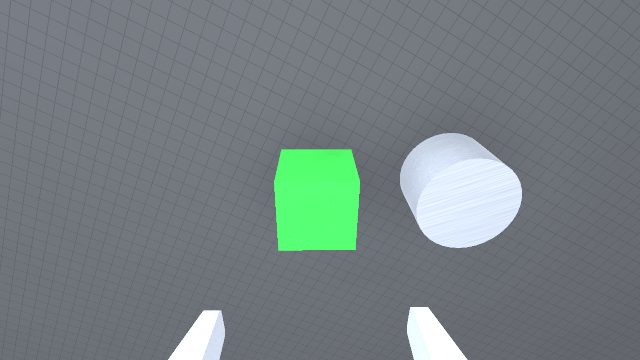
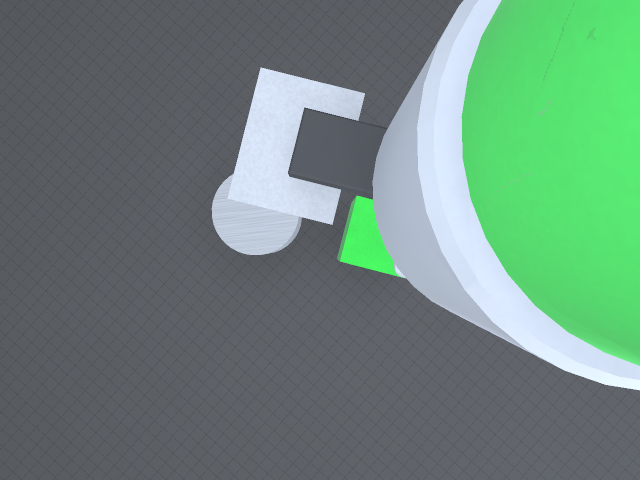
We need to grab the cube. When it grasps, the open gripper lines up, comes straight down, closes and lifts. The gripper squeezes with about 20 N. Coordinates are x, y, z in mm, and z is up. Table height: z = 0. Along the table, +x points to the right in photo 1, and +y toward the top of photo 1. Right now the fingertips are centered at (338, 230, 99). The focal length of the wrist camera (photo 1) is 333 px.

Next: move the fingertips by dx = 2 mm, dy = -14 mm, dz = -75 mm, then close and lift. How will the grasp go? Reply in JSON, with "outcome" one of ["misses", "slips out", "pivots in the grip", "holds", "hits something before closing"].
{"outcome": "holds"}

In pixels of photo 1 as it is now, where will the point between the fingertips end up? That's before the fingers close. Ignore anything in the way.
(317, 231)

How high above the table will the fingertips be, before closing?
24 mm
